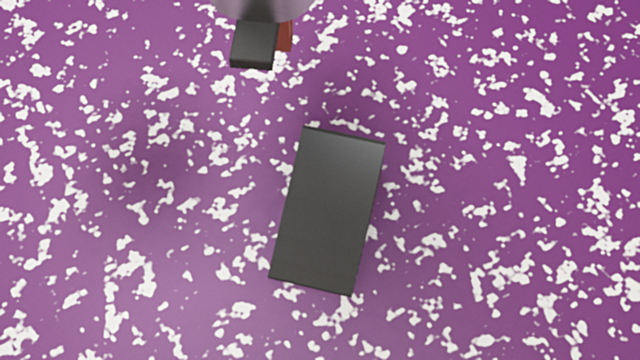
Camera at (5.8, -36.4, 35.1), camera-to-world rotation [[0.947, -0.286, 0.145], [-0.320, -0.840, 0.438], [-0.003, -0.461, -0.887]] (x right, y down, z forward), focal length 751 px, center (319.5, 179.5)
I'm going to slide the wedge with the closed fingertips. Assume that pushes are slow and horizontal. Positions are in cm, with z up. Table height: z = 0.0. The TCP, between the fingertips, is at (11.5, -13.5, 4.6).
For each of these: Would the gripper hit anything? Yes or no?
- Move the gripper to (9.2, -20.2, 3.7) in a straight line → No
